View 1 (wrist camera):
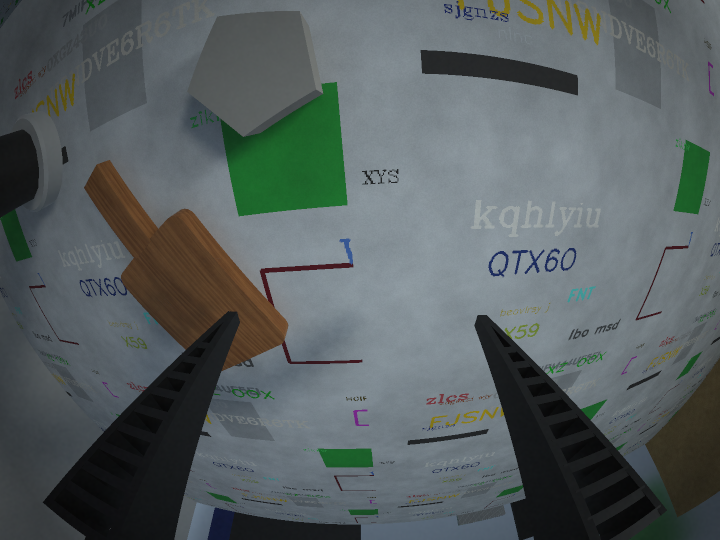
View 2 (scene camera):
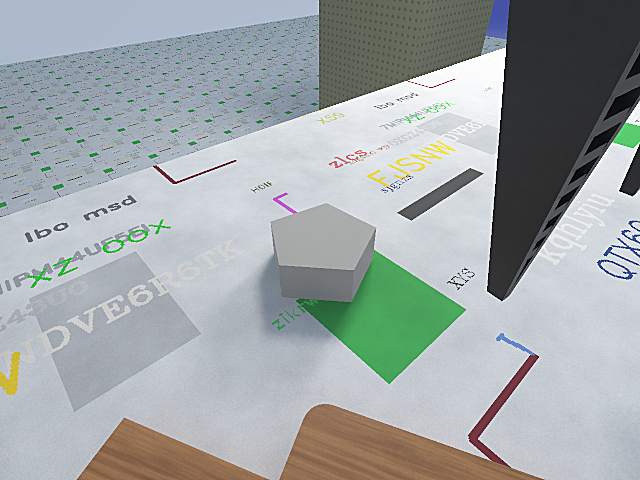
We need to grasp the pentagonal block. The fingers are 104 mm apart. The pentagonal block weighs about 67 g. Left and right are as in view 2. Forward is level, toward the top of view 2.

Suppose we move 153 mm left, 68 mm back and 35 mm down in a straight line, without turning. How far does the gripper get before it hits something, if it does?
All the way
